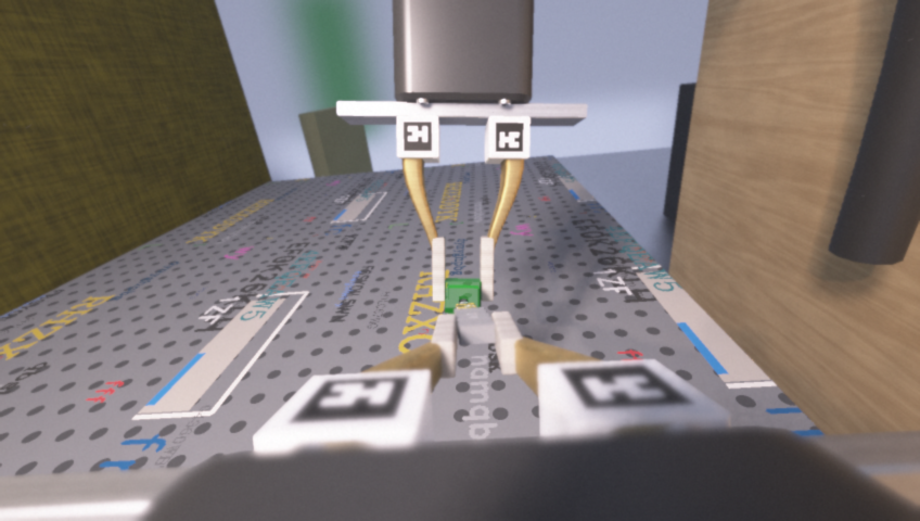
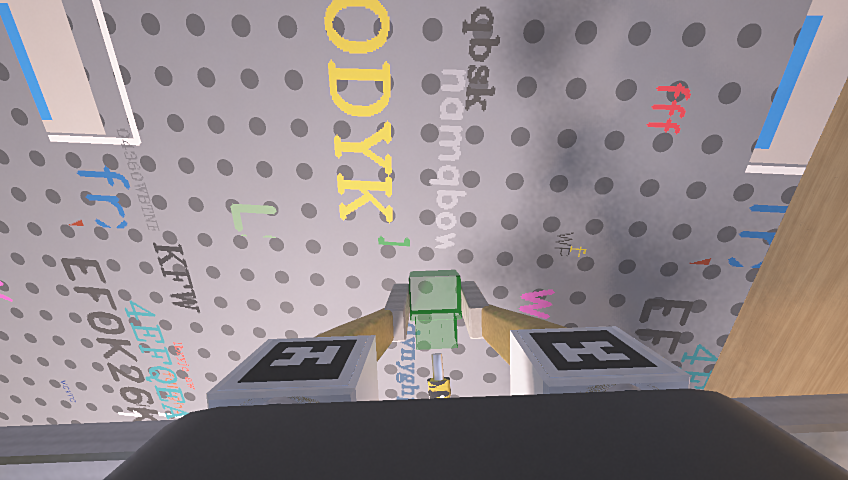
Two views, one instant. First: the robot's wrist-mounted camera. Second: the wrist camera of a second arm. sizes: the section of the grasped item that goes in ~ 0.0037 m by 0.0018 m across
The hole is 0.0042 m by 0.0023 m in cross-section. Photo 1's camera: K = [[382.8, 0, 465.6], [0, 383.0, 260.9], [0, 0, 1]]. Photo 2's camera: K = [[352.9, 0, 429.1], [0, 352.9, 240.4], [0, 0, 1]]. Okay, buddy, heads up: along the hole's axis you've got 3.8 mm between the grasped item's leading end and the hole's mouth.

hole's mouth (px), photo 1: (463, 301)
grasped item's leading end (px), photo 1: (464, 303)
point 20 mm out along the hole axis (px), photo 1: (465, 311)
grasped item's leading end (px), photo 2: (436, 353)
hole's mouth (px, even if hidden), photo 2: (436, 342)
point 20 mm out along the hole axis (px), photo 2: (438, 400)
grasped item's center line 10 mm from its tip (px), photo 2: (438, 382)
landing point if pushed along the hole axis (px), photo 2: (436, 342)
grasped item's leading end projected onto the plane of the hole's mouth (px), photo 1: (463, 301)
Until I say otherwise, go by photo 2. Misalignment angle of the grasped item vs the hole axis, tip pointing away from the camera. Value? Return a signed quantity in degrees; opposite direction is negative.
1
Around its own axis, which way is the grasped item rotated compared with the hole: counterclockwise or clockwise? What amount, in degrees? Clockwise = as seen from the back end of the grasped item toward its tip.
Unclear from this view: probably between 9° clockwise and 22° counterclockwise. I'd look again from closer, or from another side.
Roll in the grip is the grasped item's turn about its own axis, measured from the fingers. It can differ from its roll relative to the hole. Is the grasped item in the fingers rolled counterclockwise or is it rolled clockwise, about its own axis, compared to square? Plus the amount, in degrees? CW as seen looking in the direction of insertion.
Unclear from this view: probably between 21° clockwise and 10° counterclockwise. I'd look again from closer, or from another side.
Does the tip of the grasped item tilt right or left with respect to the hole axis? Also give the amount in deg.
left, 2°
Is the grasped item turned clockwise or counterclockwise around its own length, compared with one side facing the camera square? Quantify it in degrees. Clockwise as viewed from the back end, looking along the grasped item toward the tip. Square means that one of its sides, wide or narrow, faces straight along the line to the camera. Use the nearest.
Can't tell exactly from this view: probably between 23° clockwise and 20° counterclockwise. I'd look again from closer, or from another side.
